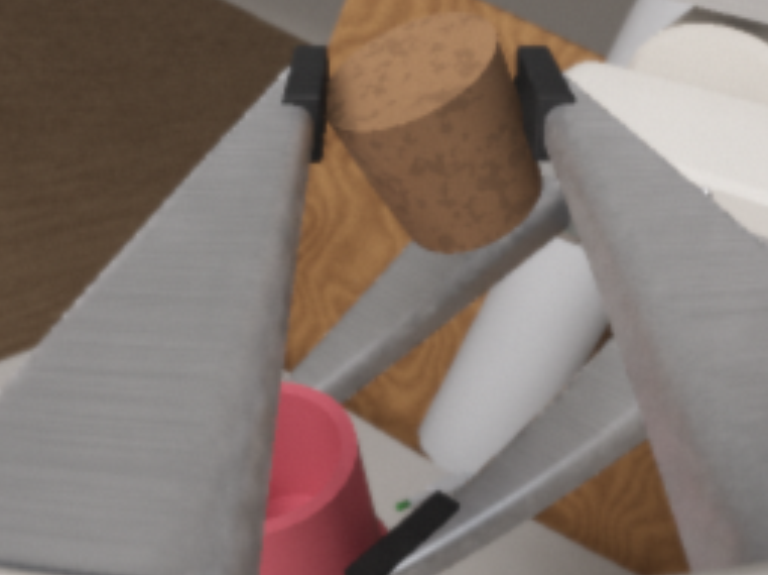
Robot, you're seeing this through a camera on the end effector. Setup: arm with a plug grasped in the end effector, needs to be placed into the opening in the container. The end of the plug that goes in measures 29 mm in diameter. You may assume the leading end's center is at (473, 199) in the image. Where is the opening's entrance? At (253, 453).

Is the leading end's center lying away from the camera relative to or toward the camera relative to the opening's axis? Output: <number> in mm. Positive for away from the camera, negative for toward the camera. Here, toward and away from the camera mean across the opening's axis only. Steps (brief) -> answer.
Leading end at (473, 199), opening at (253, 453)
Gap along the axis ≈ 22.0 mm
Pushed straight in, it lands at (482, 294)
Its miss has a component of 113.8 px away from the camera
Scale that way ≈ 3.81 px/mm
Offset = 113.8 / 3.81 = 29.9 mm
So: 29.9
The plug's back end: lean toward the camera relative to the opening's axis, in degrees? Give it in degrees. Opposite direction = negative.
4
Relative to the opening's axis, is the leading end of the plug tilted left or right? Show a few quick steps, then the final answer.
Leading end at (473, 199)
20 mm back along its center line: (430, 113)
If it were straight, that would be at (462, 98)
The difference has a component of 35.4 px left
At about 5.96 px/mm, that's 35.4 / 5.96 = 5.9 mm
Its back end leans asin(5.9 / 20) = 17° that way, so its leading end points right
So: Right
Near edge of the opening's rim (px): (256, 522)
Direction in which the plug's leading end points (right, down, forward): [0.40, 0.78, 0.48]
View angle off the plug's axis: 52°
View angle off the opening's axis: 44°
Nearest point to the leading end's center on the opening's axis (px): (219, 356)
